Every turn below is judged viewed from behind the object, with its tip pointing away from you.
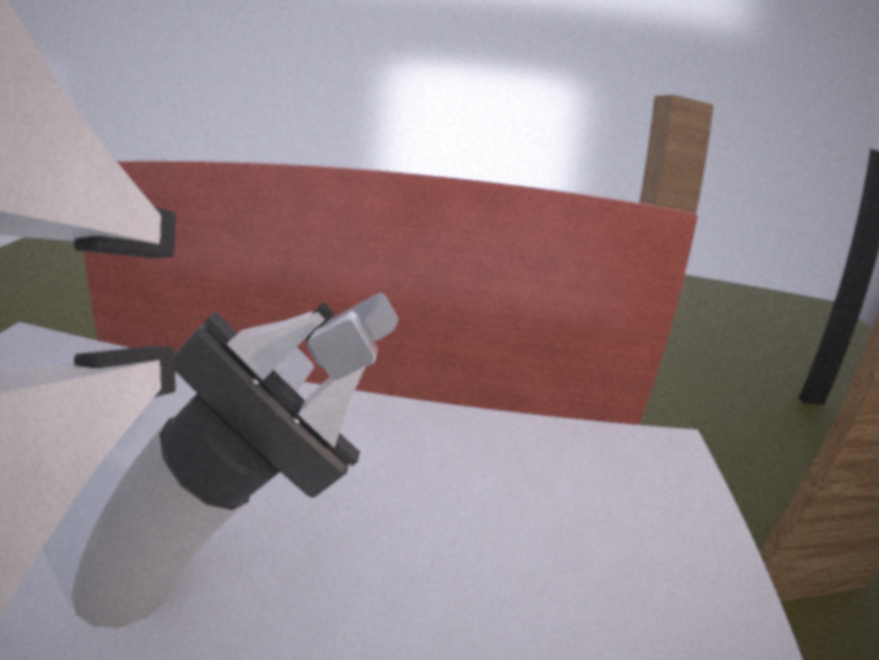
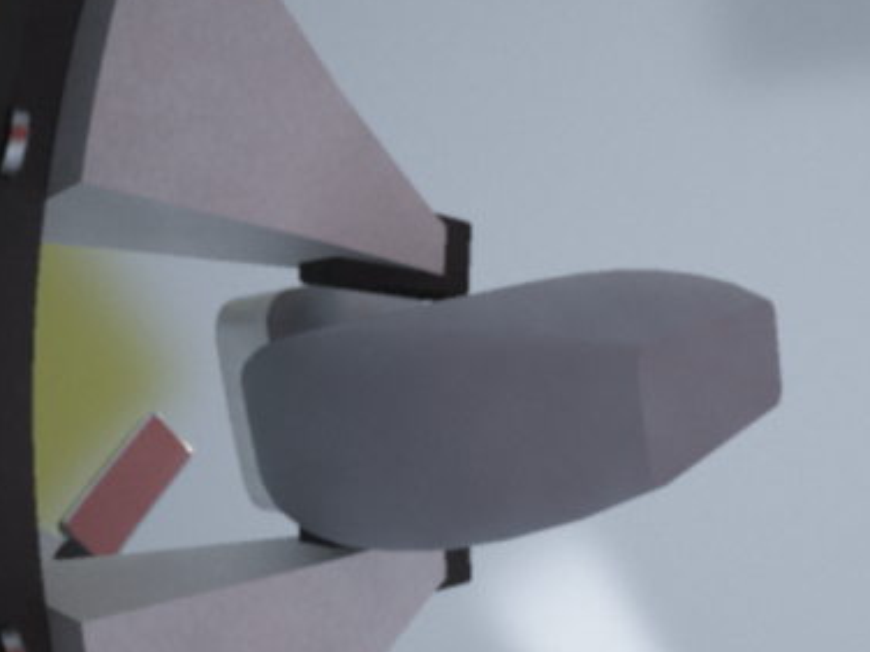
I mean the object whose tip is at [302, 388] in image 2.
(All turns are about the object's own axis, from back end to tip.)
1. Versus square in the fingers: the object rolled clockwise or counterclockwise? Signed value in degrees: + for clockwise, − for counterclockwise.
-14
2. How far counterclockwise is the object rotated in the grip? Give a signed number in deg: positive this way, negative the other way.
14
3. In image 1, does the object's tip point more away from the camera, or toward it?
toward
